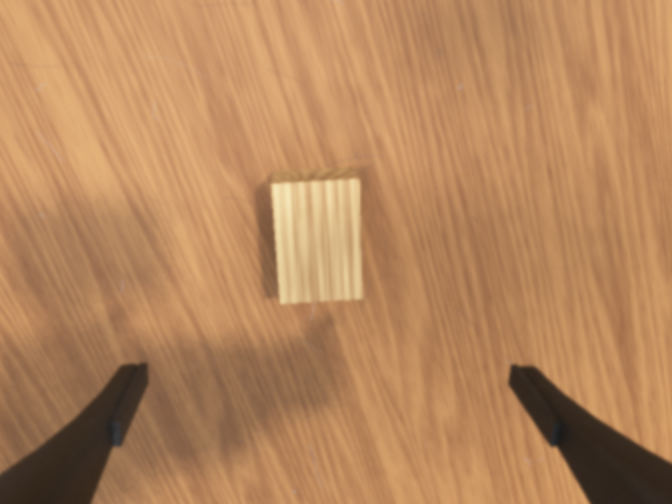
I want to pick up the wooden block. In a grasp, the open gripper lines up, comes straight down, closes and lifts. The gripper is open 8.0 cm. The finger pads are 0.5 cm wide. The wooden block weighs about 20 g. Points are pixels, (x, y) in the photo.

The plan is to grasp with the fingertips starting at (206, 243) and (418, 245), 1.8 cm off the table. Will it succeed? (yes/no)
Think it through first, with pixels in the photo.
Way in: clear.
The fingers overlap it by 0.6 cm from their tips.
Width at the pads: 3.0 cm
Once gripped, the pads press on it head-on.
Weight: about 20 g
Center of mass: (316, 233), 0.2 cm horizontally from the middle of where it's gripped
The pads can hold that.
Answer: yes
